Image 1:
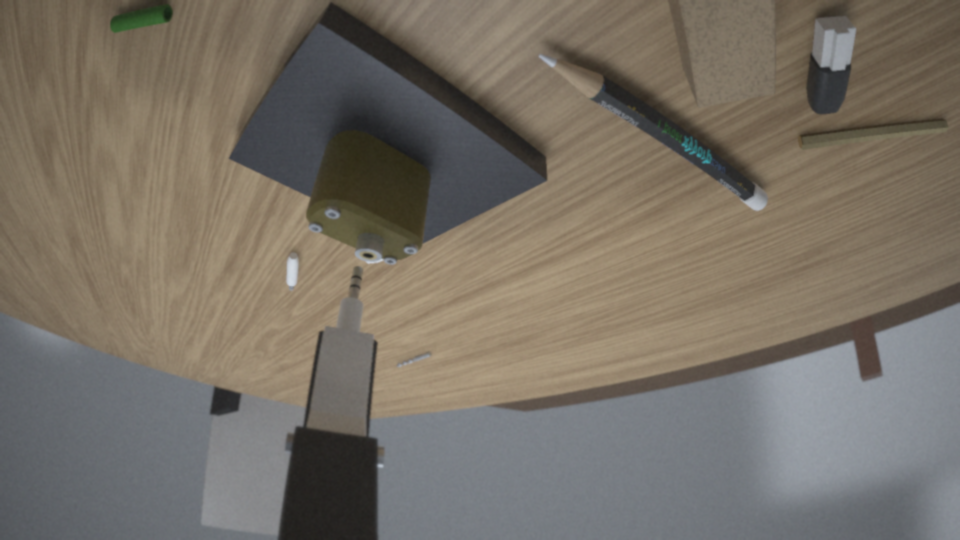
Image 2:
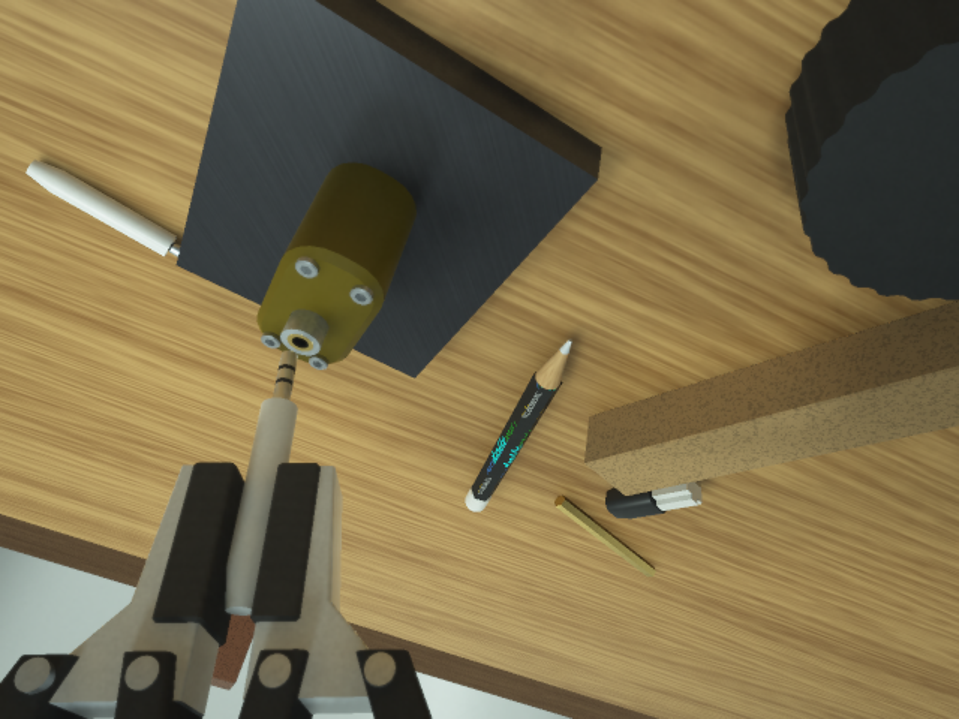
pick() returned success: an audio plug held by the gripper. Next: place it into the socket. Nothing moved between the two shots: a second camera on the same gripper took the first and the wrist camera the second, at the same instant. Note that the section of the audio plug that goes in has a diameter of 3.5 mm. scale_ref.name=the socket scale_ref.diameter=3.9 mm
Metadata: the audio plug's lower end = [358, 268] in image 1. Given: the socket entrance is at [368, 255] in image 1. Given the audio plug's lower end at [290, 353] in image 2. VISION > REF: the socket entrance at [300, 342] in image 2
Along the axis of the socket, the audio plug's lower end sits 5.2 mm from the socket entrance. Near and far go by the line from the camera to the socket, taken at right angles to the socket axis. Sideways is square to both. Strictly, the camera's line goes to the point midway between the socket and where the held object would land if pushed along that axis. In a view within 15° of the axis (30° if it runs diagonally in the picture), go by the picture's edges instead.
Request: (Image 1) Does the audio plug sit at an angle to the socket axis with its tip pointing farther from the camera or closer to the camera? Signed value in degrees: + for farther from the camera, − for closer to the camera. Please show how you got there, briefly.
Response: If it were straight, the audio plug would be seen about 65° from end-on
It's seen about 53° from end-on
Its tail end leans 65 - 53 = 12° closer to the camera, so its tip points farther from the camera
Final answer: 12
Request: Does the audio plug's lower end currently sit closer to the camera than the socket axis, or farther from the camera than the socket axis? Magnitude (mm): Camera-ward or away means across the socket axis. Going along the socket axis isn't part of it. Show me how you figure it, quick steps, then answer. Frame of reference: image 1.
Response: Image 1: tip at [358, 268], socket at [368, 255]
Image 2: tip at [290, 353], socket at [300, 342]
Let g be the gap along the axis, d the offset away from image 1's camera, and s the offset to the right in image 1
s ≈ -2.5 mm
In image 1 it looks 4.6 mm out along the axis: 0.9 g + 0.44 d = 4.6
In image 2 it looks -1.0 mm across the axis (right is positive): -0.91 d + 0.42 s = -1.0
Solving: g = 5.1 mm, d = -0.1 mm
Final answer: 0.1 mm closer
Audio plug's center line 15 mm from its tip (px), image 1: [351, 306]
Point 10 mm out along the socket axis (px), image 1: [363, 283]
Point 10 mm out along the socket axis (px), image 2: [283, 377]
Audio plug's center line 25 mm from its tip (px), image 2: [270, 455]
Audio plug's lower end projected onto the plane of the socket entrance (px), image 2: [298, 335]
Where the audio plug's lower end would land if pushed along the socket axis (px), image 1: [361, 254]
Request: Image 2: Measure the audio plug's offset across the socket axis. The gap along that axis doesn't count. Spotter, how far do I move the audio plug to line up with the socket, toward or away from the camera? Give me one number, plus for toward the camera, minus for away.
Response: -2.2 mm
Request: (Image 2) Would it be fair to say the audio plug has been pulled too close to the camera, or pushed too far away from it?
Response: pulled
